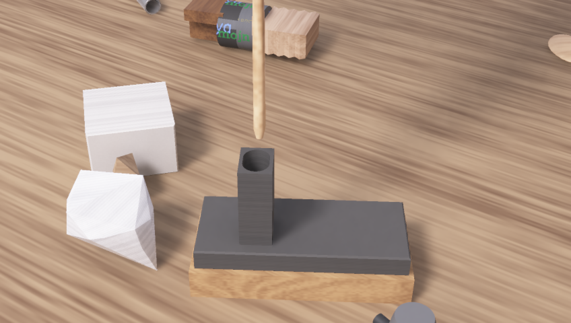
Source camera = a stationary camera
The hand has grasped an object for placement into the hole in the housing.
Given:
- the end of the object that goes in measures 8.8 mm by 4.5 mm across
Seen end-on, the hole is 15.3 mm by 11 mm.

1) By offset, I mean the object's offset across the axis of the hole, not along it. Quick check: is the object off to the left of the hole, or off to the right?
It's off to the right.

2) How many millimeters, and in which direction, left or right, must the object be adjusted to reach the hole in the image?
1.5 mm, left

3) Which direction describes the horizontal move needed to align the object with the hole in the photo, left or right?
Left

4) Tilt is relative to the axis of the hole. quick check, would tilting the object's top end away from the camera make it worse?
yes

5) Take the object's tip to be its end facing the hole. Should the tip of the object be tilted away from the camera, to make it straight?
Yes

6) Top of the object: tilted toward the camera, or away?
Away

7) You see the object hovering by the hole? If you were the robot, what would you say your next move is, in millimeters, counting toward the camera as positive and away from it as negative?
+4.7 mm

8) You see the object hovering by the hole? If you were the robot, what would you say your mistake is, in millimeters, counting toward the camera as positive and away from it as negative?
-4.7 mm
